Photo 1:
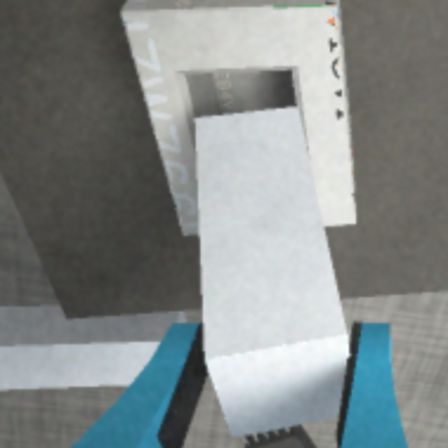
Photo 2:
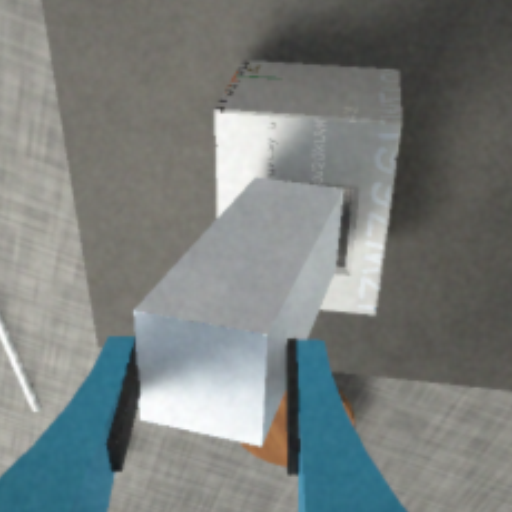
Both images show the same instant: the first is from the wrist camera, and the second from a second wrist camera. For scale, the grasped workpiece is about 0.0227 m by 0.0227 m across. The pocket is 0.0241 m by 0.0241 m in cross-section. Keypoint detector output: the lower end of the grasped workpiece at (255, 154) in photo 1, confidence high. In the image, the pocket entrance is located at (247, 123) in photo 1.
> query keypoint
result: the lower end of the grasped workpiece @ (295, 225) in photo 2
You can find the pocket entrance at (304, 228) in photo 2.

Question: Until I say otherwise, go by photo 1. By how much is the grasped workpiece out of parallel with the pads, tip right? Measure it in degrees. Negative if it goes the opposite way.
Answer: -15
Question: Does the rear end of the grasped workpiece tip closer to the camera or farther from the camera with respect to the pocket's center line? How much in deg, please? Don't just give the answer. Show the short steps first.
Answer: If it were straight, the grasped workpiece would be seen about 29° from end-on
It's seen about 34° from end-on
Its rear end leans 34 - 29 = 5° farther from the camera, so its tip points closer to the camera
Answer: farther, 5 degrees
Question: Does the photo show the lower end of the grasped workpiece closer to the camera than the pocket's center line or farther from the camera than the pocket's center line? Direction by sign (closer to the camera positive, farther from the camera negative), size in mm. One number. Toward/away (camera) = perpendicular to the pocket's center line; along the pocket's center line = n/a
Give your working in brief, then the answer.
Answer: Photo 1: tip at (255, 154), pocket at (247, 123)
Photo 2: tip at (295, 225), pocket at (304, 228)
Let g be the gap along the axis, d the offset away from photo 1's camera, and s the offset to the right in photo 1
s ≈ 3.0 mm
In photo 1 it looks 6.4 mm out along the axis: 0.46 g + 0.89 d - 0.02 s = 6.4
In photo 2 it looks -0.6 mm out along the axis: 0.5 g - 0.85 d - 0.17 s = -0.6
Solving: g = 6.5 mm, d = 3.9 mm
Answer: -3.9
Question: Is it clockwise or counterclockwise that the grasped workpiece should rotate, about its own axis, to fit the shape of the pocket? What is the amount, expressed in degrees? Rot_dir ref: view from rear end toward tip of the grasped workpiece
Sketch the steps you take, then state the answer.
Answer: Across its tip, its midline runs from (206, 160) to (303, 148)
Matched to the pocket, that would run from (206, 160) to (303, 148)
So it's rolled about 0°
Answer: 0 degrees
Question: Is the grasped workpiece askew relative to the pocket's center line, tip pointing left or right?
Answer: left
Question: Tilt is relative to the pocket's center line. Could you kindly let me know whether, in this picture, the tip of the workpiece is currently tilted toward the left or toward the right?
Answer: The tip is tilted toward the left.
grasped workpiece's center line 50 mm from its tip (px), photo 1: (275, 304)
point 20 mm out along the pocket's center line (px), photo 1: (239, 165)
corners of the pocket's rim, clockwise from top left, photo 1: (183, 77), (291, 72), (304, 165), (206, 171)
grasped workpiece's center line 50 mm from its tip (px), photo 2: (236, 320)
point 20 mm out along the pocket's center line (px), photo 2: (296, 269)
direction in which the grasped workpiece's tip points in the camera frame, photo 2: [0.27, -0.45, 0.85]
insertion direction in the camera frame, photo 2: [0.14, -0.57, 0.81]
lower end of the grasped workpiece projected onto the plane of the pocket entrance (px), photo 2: (298, 212)
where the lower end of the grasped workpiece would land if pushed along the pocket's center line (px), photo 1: (257, 141)
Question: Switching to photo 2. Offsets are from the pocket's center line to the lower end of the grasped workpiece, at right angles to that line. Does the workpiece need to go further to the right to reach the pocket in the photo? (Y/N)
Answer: Y
